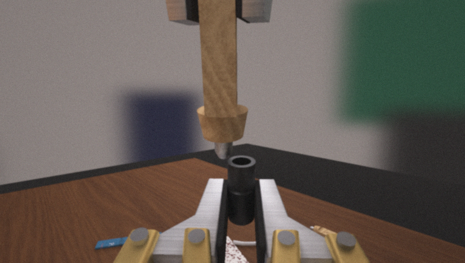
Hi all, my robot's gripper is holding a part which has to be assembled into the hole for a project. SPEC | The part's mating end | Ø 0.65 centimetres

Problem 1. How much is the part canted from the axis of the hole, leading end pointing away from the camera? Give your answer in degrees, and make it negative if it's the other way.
3
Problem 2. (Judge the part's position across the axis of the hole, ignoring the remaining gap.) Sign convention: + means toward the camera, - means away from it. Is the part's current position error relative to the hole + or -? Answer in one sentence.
The error is -.
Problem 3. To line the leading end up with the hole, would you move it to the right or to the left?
right
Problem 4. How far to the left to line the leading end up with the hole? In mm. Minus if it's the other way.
-6
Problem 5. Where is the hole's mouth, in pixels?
(241, 161)
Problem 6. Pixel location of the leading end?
(224, 156)
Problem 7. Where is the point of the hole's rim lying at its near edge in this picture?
(241, 165)
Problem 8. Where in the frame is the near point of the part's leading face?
(223, 159)
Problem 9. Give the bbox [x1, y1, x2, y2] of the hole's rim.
[231, 157, 251, 165]
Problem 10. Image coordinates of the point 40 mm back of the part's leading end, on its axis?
(220, 38)
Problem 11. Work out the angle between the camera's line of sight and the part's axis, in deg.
64°
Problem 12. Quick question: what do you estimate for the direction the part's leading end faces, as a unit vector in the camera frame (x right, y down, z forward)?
[0.01, 0.94, 0.35]
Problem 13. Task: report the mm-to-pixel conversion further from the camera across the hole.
1.2
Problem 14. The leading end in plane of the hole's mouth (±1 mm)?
yes
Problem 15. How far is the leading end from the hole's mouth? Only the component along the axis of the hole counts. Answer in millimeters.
0 mm
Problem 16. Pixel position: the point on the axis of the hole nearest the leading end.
(241, 160)
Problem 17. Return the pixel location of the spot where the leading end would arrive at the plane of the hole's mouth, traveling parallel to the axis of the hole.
(224, 157)
